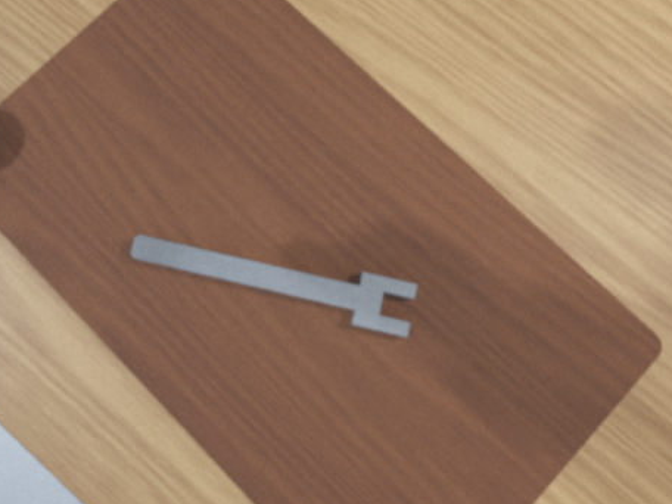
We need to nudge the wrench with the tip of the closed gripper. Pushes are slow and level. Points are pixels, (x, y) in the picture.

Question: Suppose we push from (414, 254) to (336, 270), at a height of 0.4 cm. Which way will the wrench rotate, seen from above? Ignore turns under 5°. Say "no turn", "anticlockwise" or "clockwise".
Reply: no turn
